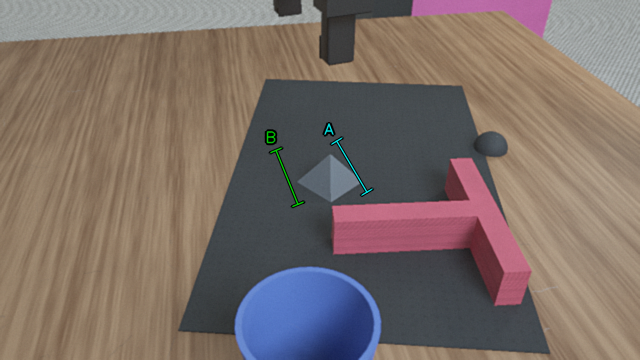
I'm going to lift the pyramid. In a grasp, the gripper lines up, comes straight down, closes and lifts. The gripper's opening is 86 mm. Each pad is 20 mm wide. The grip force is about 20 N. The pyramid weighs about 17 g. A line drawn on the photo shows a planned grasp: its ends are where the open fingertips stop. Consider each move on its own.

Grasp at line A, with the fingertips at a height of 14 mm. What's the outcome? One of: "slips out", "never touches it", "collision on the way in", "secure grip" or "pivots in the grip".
slips out

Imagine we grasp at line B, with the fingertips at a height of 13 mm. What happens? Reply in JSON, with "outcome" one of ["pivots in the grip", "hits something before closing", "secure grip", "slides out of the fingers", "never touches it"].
{"outcome": "never touches it"}
